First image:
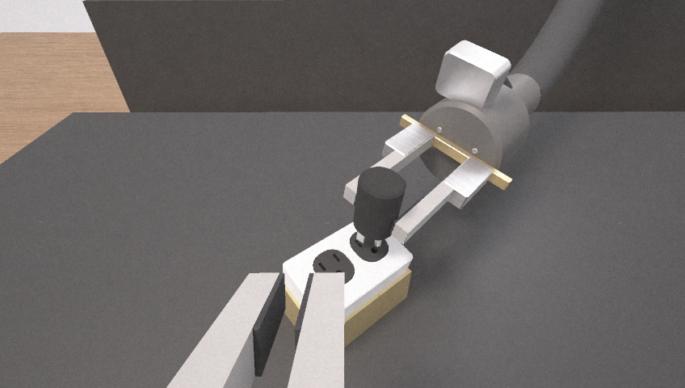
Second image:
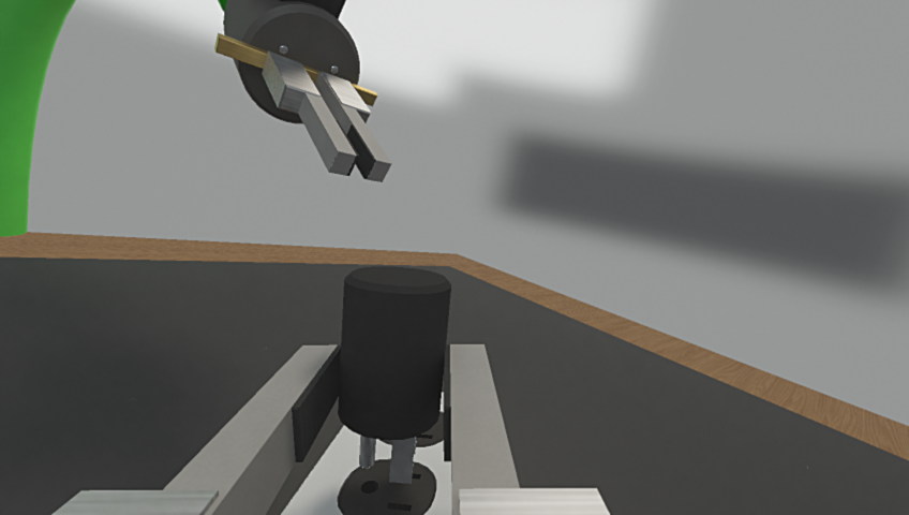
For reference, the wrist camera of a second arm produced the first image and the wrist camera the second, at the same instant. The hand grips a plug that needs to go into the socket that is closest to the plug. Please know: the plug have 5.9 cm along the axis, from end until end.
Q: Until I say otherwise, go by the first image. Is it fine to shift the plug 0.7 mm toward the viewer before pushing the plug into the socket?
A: Not yet. That move goes the wrong way. Tilt the plug's tail end 4.5° to the right and 2.6° toward the viewer, pivoting on its leading end. Roll it 8.1° clockwise, as seen from its tail end. Move the plug 0.7 mm away from the viewer. Then push it straight in.
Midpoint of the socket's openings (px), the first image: (369, 244)
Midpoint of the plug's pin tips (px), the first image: (371, 239)
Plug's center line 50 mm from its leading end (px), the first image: (380, 190)
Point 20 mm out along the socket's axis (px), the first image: (374, 228)
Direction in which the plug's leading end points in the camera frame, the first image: [-0.06, 0.71, 0.70]
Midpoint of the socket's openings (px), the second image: (388, 488)
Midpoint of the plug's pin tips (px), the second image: (386, 465)
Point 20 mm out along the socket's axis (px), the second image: (386, 427)
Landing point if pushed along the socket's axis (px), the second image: (386, 487)
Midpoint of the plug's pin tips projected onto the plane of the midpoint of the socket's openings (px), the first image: (369, 245)
